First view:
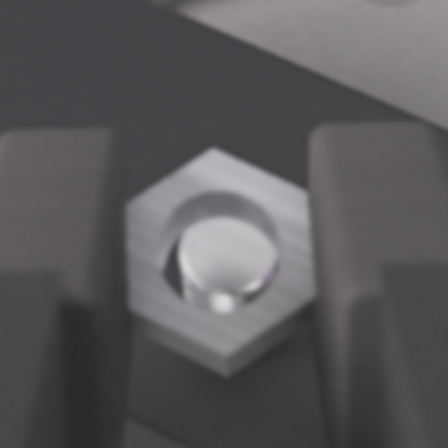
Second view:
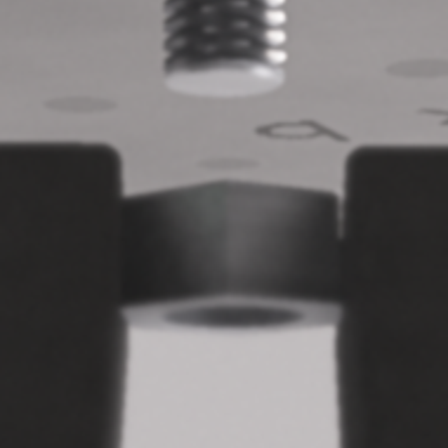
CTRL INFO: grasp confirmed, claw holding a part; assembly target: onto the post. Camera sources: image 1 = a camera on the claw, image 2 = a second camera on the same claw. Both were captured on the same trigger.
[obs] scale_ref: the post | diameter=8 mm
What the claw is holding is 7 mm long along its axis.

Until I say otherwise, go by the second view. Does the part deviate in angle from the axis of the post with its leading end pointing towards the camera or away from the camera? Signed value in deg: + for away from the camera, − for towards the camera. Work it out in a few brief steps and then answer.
If it were straight, the part would be seen about 81° from end-on
It's seen about 77° from end-on
Its rear end leans 81 - 77 = 4° towards the camera, so its leading end points away from the camera
So: 4
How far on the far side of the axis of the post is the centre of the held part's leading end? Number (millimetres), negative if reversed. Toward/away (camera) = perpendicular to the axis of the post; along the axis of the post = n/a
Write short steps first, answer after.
The second view: leading end at (231, 206), post at (223, 83)
The first view: leading end at (221, 275), post at (229, 246)
Let g be the gap along the axis, d the offset away from the second view's camera, and s the offset to the right in the second view
s ≈ 0.5 mm
In the second view it looks 7.4 mm out along the axis: 0.97 g + 0.22 d = 7.4
In the first view it looks -2.1 mm out along the axis: 0.34 g + 0.94 d + 0.02 s = -2.1
Solving: g = 8.9 mm, d = -5.5 mm
So: -5.5
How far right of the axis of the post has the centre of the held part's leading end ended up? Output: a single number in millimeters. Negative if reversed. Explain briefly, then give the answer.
Leading end at (231, 206), post at (223, 83)
Gap along the axis ≈ 8.8 mm
Pushed straight on, it lands at (231, 63)
Its miss has a component of 8.1 px right
Scale that way ≈ 15.96 px/mm
Offset = 8.1 / 15.96 = 0.5 mm
So: 0.5
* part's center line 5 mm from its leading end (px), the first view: (220, 256)
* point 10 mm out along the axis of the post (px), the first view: (226, 200)
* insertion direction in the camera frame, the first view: [0.02, 0.50, 0.86]
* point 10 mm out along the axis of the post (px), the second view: (223, 238)
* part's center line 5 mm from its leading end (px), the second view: (232, 288)
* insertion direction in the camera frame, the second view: [0.00, -0.99, 0.11]
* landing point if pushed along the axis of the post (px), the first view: (224, 313)
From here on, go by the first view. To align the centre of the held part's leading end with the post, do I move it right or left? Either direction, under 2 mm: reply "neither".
neither
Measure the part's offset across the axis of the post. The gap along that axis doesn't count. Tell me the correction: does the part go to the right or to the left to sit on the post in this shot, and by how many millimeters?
To the right, 0.7 millimeters
